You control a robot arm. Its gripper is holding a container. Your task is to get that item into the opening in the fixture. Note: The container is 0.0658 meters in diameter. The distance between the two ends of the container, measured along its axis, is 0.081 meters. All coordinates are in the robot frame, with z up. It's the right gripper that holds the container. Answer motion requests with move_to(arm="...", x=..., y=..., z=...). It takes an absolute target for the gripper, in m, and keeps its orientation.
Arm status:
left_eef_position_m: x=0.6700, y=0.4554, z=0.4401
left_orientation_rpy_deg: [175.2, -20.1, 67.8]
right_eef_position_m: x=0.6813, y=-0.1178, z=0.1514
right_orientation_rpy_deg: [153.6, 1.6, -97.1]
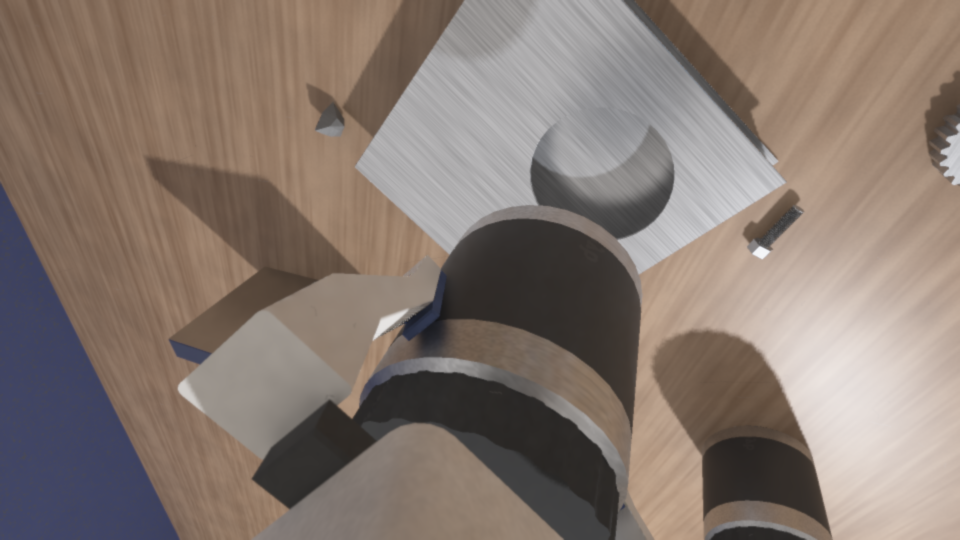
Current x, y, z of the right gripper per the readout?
x=0.6813, y=-0.1178, z=0.1514
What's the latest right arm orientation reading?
[153.6, 1.6, -97.1]
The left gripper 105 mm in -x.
move_to(arm="left", x=0.5650, y=0.4554, z=0.4401)
